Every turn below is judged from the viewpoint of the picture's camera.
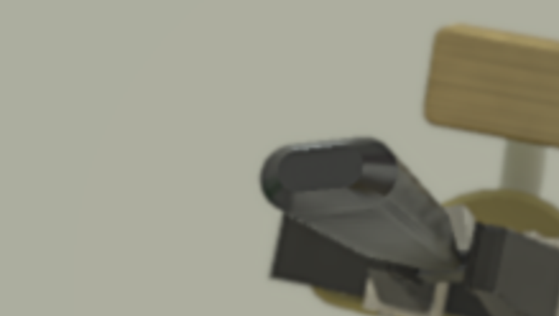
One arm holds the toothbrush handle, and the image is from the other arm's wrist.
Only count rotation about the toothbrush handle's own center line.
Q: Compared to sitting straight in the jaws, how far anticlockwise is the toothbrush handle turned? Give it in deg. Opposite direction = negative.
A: 16
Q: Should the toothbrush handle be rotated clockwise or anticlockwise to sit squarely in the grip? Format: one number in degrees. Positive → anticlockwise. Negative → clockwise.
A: -16
